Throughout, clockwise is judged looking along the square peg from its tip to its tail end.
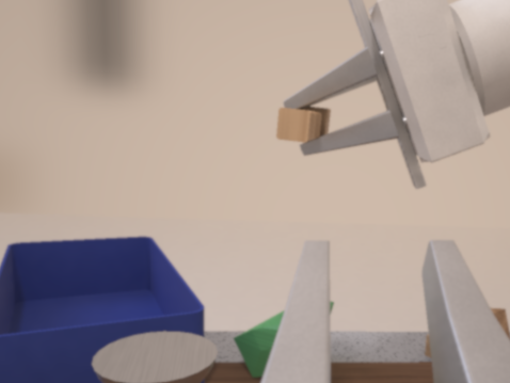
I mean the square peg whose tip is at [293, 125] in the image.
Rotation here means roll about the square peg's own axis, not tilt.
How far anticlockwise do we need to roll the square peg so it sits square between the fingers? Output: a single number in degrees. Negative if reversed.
27
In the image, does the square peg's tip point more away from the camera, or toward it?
Toward
